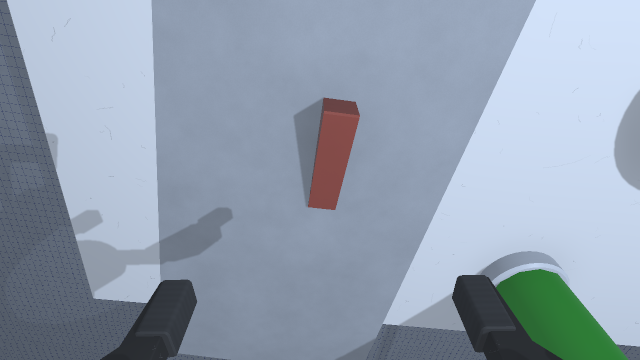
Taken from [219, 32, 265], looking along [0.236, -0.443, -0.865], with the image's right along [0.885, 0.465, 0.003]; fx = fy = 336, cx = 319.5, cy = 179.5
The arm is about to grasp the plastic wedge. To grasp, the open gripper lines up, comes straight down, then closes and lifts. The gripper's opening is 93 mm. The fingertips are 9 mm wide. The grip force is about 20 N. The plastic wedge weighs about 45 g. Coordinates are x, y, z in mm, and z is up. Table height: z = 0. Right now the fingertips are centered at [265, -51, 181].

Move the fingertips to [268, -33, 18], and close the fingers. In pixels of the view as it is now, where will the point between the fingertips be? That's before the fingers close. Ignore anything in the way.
[335, 108]

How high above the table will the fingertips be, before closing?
18 mm

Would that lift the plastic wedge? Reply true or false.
true
